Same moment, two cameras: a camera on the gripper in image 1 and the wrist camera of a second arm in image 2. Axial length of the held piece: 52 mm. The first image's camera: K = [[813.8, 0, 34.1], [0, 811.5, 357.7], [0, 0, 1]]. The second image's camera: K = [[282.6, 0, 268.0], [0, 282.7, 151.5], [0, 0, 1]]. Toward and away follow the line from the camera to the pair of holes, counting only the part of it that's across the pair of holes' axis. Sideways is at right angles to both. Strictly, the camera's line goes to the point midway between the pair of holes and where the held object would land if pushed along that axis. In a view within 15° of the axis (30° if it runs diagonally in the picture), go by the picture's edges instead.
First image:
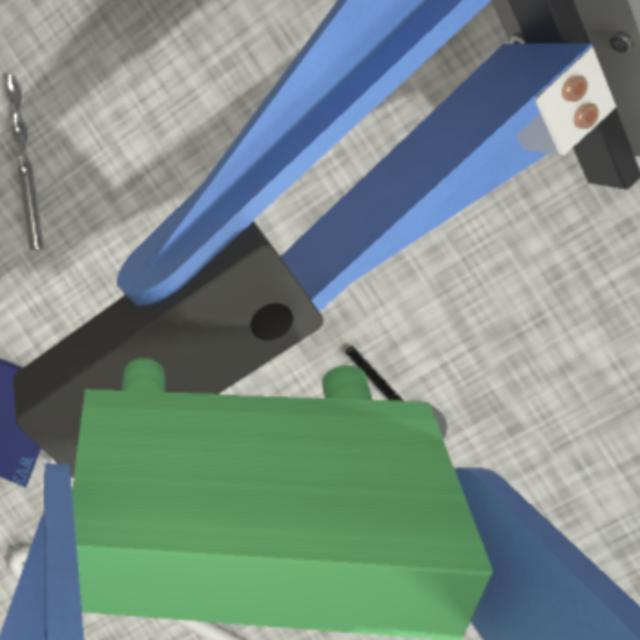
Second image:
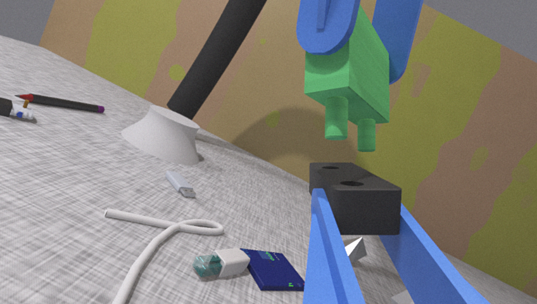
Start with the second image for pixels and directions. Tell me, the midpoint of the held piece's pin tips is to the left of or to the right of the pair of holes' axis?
Right
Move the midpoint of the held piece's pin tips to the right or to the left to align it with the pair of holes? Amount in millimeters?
Left, 5 mm
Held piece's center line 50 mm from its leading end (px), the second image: (354, 36)
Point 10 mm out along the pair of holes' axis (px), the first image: (206, 398)
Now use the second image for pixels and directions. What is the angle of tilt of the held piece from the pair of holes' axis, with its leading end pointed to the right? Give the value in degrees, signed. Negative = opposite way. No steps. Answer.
1
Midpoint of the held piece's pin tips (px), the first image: (242, 376)
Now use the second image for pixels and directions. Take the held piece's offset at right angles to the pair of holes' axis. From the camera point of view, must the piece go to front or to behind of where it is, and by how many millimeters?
To behind, 8 mm
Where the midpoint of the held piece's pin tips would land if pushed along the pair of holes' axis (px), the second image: (352, 178)
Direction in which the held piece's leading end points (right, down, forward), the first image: [0.13, -0.61, 0.78]
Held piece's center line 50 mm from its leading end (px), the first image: (263, 582)
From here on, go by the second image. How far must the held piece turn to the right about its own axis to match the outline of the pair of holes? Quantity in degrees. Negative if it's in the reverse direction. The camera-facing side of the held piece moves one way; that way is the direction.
35
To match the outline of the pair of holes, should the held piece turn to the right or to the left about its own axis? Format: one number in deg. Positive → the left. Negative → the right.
-35
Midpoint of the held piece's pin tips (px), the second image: (353, 145)
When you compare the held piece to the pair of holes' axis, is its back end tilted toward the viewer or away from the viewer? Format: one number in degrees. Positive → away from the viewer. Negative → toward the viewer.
13
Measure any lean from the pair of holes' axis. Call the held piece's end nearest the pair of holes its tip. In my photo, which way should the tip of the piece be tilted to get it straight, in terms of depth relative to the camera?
Away from the camera
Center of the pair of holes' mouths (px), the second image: (339, 174)
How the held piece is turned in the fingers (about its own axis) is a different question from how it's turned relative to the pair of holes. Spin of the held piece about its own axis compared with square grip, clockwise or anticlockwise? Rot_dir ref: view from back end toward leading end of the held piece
Anticlockwise
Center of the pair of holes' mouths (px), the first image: (195, 372)
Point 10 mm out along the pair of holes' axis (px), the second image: (340, 153)
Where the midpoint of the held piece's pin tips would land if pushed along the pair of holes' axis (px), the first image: (223, 339)
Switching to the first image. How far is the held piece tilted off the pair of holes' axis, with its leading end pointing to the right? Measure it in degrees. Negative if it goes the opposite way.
13
